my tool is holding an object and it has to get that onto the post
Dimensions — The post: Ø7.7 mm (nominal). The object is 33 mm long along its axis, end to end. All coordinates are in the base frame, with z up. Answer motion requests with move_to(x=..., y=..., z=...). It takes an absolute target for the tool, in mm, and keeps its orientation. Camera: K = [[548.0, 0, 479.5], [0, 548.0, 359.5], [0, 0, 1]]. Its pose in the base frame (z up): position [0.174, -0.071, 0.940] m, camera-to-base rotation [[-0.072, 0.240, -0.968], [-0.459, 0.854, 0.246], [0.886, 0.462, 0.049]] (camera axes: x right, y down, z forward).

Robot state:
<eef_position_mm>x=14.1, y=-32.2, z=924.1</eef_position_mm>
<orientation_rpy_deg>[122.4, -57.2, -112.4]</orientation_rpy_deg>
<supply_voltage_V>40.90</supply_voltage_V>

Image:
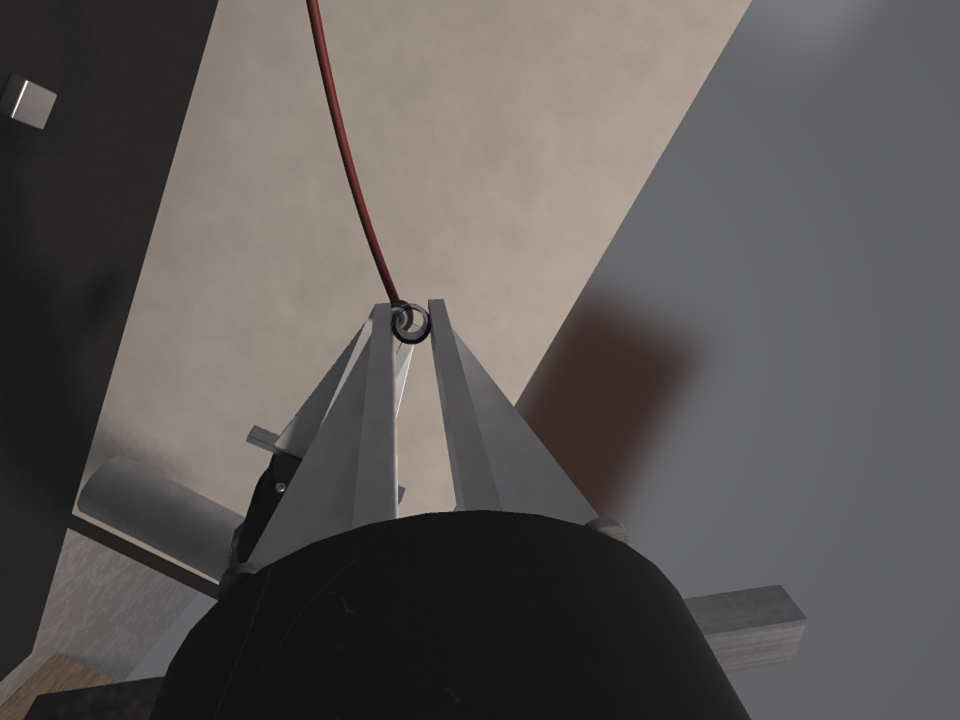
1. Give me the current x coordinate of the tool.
14.1
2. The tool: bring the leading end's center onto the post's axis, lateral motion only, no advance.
move_to(x=15.1, y=-29.8, z=919.7)
